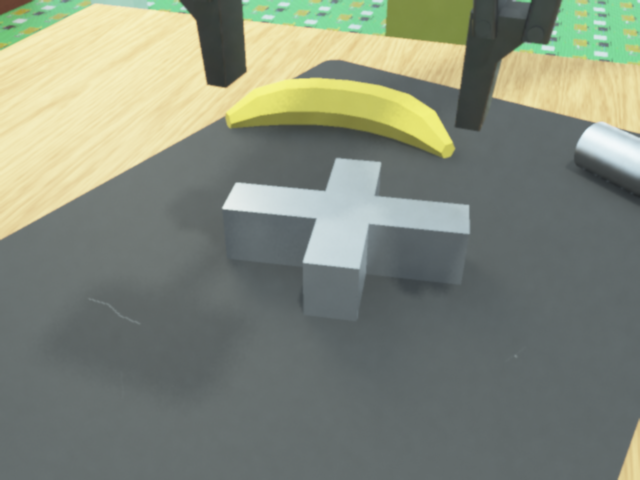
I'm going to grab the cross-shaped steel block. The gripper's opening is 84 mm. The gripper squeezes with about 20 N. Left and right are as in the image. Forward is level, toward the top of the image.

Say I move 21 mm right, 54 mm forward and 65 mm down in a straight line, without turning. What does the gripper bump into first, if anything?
Nothing
